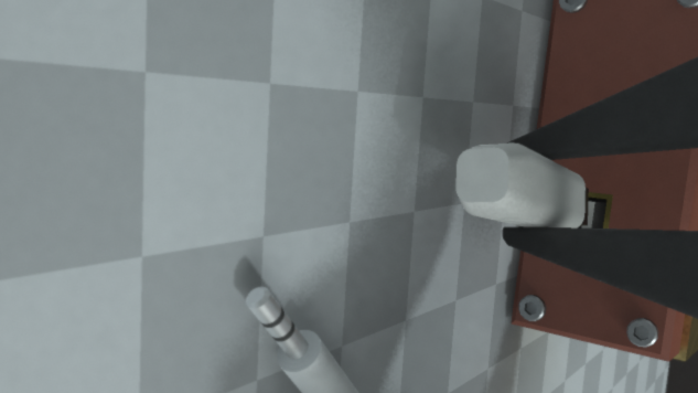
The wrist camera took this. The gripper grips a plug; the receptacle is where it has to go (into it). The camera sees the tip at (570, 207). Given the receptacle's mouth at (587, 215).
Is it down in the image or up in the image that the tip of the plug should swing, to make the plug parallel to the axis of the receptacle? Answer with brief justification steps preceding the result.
Tip at (570, 207)
50 mm back along its center line: (488, 177)
If it were straight, that would be at (473, 205)
The difference has a component of 27.9 px up in the image
At about 6.23 px/mm, that's 27.9 / 6.23 = 4.5 mm
Its tail end leans asin(4.5 / 50) = 5° that way, so its tip points down in the image
Answer: Up

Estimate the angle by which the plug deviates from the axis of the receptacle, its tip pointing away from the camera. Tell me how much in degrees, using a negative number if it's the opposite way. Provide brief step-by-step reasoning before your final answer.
If it were straight, the plug would be seen about 17° from end-on
It's seen about 15° from end-on
Its tail end leans 17 - 15 = 2° toward the camera, so its tip points away from the camera
Answer: 2

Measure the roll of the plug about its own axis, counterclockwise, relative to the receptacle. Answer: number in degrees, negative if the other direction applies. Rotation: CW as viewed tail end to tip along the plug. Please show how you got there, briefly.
Across its tip, its midline runs from (570, 225) to (571, 188)
Matched to the receptacle, that would run from (567, 225) to (573, 189)
So it's rolled about 8° counterclockwise
Answer: 8

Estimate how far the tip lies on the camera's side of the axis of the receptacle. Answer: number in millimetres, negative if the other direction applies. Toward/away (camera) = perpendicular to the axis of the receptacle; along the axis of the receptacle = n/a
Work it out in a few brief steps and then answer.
Tip at (570, 207), receptacle at (587, 215)
Gap along the axis ≈ 10.5 mm
Pushed straight in, it lands at (585, 207)
Its miss has a component of 1.9 px away from the camera
Scale that way ≈ 4.51 px/mm
Offset = 1.9 / 4.51 = 0.4 mm
Answer: -0.4

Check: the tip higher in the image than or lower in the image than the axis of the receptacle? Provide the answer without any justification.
Higher

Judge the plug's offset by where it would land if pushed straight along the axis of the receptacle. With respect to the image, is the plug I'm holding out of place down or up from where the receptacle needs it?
up

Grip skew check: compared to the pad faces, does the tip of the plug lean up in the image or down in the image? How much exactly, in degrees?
Down, 5°
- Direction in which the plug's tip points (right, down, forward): [0.57, 0.09, 0.81]
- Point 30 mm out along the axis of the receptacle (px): (541, 215)
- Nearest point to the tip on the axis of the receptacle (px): (572, 215)
